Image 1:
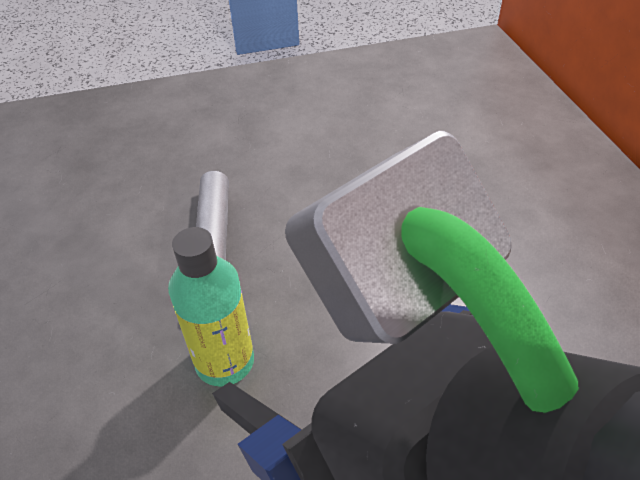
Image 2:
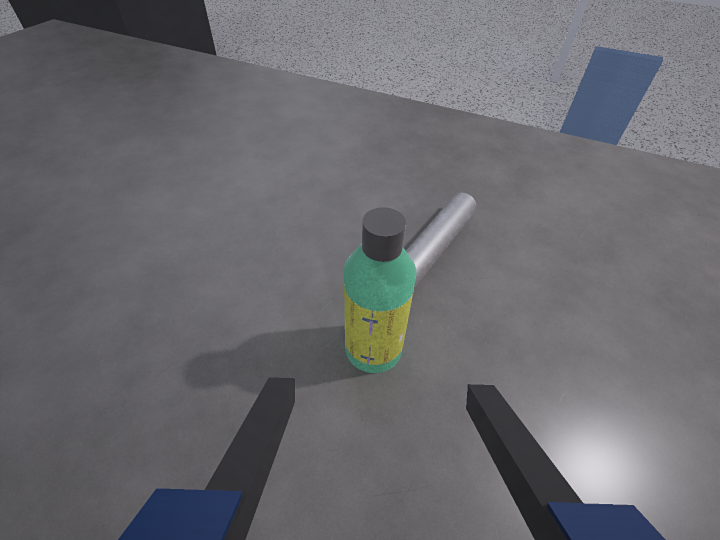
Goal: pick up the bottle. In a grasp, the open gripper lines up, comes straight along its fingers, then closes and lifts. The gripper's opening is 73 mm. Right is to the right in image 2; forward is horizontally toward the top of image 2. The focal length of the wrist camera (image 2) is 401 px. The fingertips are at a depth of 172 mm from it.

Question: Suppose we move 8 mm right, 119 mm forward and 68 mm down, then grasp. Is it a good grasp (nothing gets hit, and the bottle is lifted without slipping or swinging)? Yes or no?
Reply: Yes

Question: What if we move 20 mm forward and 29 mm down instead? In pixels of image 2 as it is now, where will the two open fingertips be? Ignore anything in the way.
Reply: (305, 377) and (447, 382)

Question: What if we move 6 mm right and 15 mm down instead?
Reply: (311, 403) and (471, 409)

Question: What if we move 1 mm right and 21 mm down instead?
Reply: (302, 408) and (458, 414)

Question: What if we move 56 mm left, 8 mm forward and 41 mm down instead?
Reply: (197, 408) and (338, 413)
